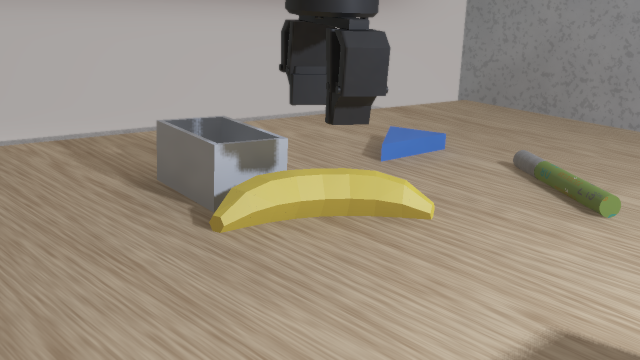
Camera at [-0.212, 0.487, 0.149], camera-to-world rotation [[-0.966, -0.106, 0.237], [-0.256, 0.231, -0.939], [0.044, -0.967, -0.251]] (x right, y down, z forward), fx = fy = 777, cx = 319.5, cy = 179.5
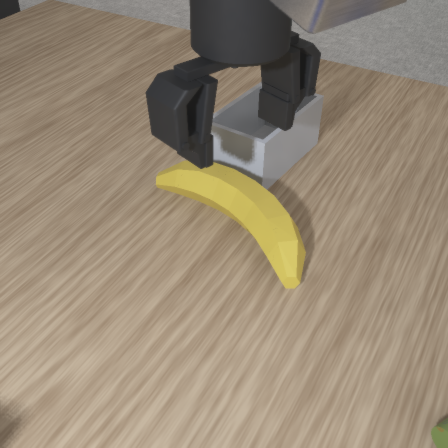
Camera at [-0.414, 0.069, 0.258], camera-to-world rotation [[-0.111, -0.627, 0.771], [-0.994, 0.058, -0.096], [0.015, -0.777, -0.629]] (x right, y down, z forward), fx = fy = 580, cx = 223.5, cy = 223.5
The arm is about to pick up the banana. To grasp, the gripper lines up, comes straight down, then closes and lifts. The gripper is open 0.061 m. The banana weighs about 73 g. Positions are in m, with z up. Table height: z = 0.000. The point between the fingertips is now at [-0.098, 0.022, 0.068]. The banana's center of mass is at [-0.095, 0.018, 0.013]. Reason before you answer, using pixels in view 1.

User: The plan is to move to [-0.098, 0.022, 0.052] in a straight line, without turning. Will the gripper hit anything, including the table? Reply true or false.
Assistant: Path of the gripper's tip: [326, 113] to [325, 138]
Height above the table: 0.068 m to 0.052 m
Nothing is in the way.
Answer: false
